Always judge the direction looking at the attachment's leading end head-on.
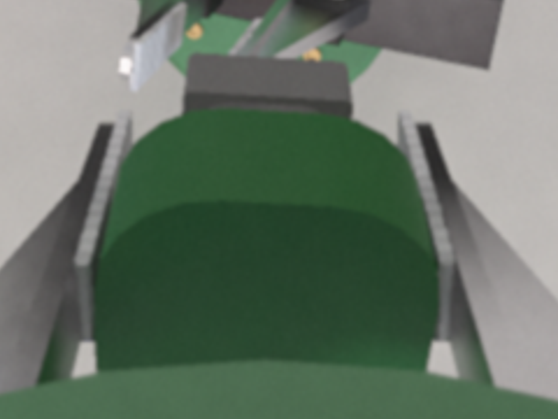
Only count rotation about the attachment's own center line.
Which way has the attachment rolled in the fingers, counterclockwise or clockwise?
Counterclockwise
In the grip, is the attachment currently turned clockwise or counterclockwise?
Counterclockwise
